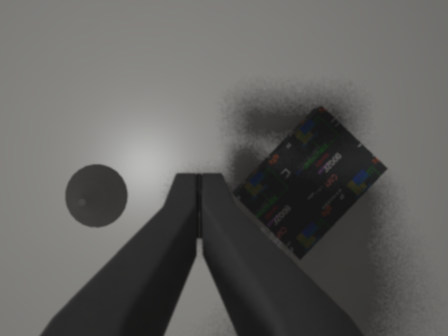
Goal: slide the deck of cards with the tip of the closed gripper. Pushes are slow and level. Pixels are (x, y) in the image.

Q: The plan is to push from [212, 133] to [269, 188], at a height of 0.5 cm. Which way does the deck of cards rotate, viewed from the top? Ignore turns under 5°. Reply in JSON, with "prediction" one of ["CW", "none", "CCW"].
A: {"prediction": "CCW"}
